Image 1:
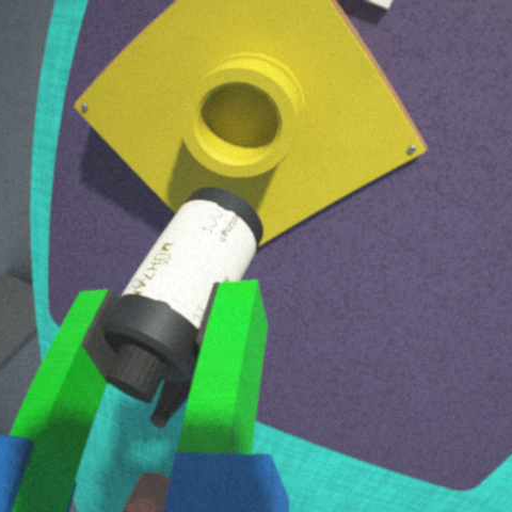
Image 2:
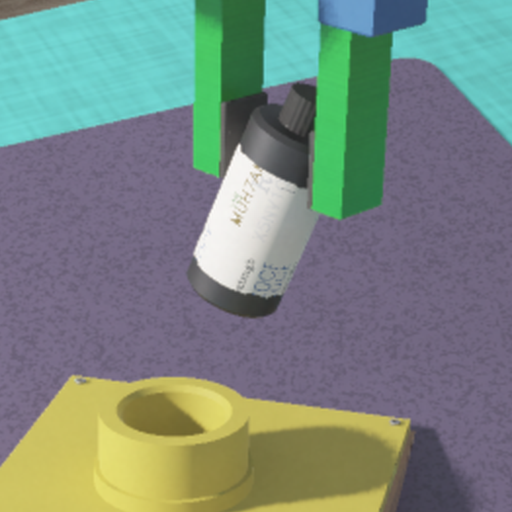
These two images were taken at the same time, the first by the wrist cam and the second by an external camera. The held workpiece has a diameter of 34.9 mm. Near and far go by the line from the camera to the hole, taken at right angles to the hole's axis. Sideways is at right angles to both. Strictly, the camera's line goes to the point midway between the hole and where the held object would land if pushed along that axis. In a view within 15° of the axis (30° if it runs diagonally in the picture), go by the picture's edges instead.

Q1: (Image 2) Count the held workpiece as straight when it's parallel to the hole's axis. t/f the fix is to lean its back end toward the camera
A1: false

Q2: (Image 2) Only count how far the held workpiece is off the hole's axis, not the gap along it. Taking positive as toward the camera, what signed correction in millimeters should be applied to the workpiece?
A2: +17.7 mm

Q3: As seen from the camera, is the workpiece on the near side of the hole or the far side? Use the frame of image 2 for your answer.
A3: far

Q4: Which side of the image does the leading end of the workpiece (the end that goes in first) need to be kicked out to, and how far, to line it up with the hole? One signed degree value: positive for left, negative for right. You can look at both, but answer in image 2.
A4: -19.8°

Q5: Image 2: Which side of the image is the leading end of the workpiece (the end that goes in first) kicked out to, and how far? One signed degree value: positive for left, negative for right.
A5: 19.8°

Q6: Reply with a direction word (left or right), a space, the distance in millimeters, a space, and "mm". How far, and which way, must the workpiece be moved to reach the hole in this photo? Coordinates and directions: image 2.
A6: left 19.7 mm

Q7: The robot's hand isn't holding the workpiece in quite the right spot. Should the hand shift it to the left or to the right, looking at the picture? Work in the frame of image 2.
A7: It should shift it to the left.
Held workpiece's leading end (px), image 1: (226, 216)
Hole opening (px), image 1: (236, 124)
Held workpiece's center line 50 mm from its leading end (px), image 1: (167, 315)
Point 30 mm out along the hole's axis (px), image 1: (222, 149)
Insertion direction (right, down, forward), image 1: [-0.03, -0.69, 0.72]
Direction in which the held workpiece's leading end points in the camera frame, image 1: [0.26, -0.80, 0.55]
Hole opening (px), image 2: (174, 409)
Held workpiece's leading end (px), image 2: (230, 293)
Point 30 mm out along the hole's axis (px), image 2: (174, 333)
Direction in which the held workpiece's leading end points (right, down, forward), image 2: [-0.39, 0.78, 0.49]
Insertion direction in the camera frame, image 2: [-0.05, 0.88, 0.48]
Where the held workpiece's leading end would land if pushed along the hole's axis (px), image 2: (228, 388)
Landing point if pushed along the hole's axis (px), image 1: (242, 176)
